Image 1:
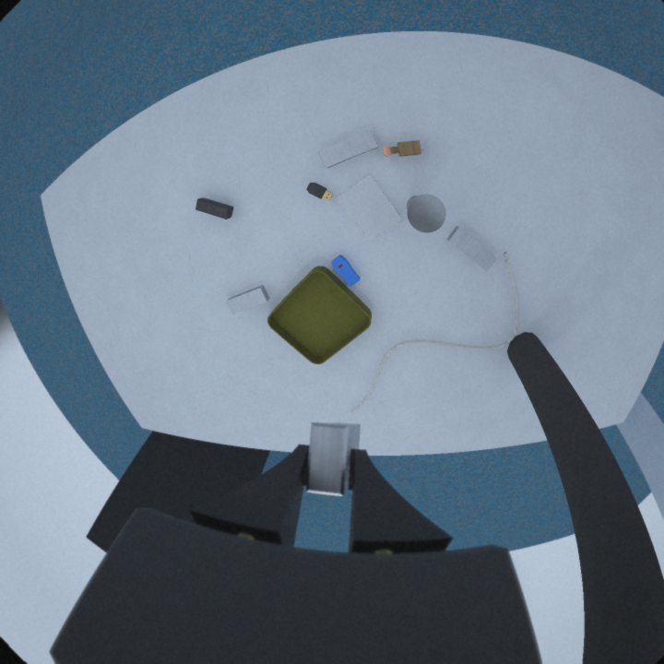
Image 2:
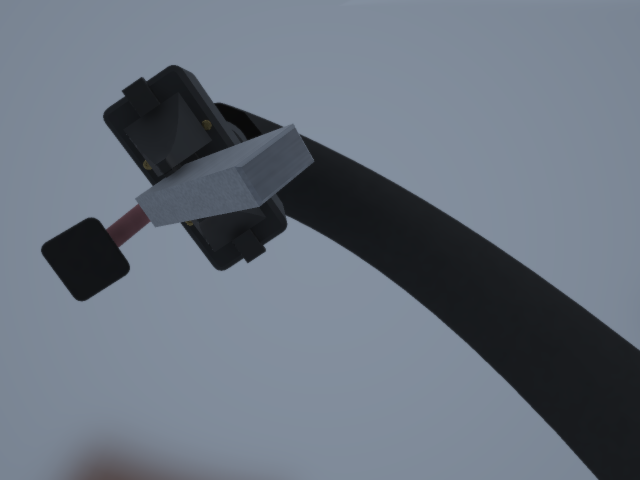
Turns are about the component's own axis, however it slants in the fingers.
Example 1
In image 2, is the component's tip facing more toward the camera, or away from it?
Toward
